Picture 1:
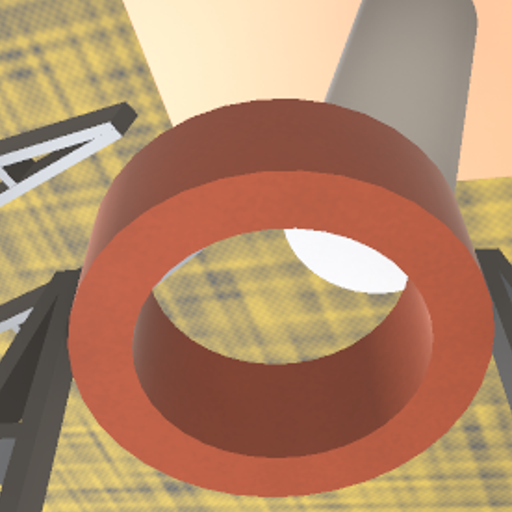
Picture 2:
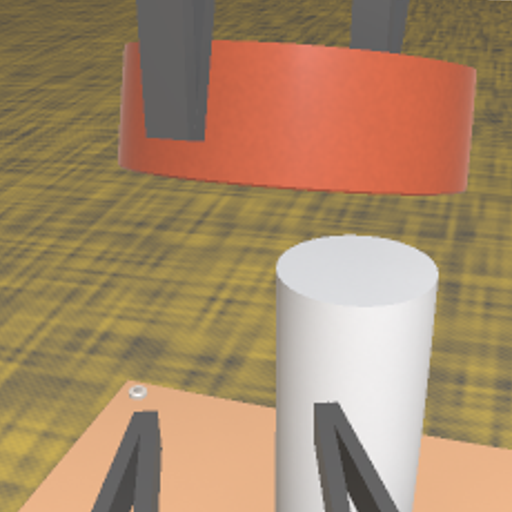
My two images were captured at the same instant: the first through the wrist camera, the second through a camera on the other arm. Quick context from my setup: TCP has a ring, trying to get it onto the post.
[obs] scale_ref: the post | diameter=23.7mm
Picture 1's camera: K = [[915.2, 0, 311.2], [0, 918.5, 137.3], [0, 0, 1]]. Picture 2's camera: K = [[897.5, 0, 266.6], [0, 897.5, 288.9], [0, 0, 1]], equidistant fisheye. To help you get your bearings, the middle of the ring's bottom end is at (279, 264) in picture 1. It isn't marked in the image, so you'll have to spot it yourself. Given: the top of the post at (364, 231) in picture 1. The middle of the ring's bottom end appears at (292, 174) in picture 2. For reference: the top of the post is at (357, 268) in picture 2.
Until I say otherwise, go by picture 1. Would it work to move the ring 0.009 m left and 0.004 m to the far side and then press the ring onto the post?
Not yet. That move goes the wrong way. Swing the ring's back end 14° left and 9° to the far side, pivoting on its leading end. Move the ring 0.009 m right and 0.004 m to the far side. Then slide it straight on.
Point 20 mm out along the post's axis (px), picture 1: (338, 334)
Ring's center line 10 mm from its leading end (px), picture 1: (282, 317)
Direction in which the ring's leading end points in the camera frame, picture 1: [-0.06, -0.49, 0.87]
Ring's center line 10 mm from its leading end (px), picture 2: (297, 100)
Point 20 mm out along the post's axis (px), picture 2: (363, 136)
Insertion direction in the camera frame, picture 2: [0.00, 0.89, 0.46]
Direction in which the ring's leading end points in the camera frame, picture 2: [-0.07, 0.98, 0.20]
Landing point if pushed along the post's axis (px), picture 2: (291, 279)
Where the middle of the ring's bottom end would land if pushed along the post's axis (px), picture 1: (306, 188)

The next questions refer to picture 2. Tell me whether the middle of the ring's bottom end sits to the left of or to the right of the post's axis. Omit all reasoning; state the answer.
Left

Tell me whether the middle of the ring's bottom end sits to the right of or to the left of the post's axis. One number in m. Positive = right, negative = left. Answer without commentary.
-0.009
